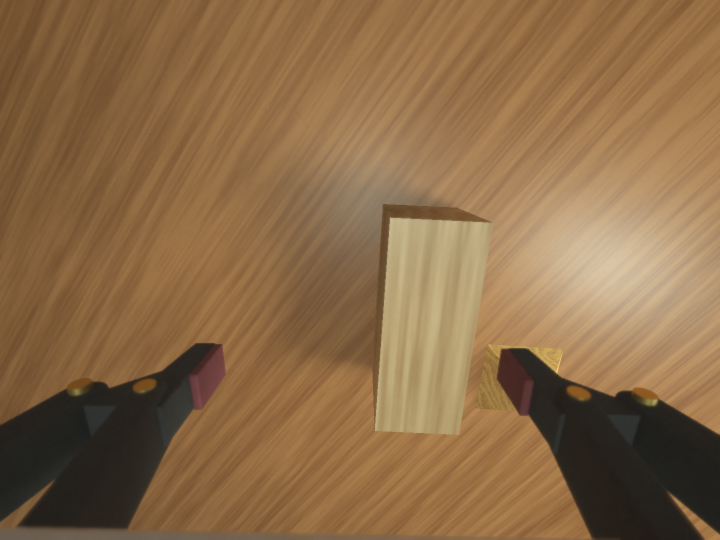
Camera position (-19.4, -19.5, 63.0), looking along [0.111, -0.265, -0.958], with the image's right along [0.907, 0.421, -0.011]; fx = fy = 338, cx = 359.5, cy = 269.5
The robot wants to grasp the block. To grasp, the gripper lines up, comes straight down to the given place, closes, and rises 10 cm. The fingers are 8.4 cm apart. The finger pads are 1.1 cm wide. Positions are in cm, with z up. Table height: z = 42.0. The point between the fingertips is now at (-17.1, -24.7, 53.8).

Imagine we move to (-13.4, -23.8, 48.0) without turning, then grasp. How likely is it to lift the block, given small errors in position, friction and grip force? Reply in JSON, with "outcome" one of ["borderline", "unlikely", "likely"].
{"outcome": "borderline"}

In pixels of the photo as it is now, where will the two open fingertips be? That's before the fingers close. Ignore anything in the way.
(351, 306) and (527, 309)

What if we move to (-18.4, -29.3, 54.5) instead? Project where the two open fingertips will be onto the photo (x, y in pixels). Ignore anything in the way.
(130, 468) and (393, 473)

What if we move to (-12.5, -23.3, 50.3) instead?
(375, 327) and (580, 330)

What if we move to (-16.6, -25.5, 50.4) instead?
(261, 334) and (465, 337)

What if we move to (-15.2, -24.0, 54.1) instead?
(288, 370) and (568, 374)

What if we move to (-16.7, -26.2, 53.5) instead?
(222, 395) and (478, 399)

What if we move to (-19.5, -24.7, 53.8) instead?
(147, 328) and (427, 332)

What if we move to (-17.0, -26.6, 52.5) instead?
(224, 383) and (458, 387)

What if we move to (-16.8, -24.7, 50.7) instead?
(262, 319) and (475, 323)
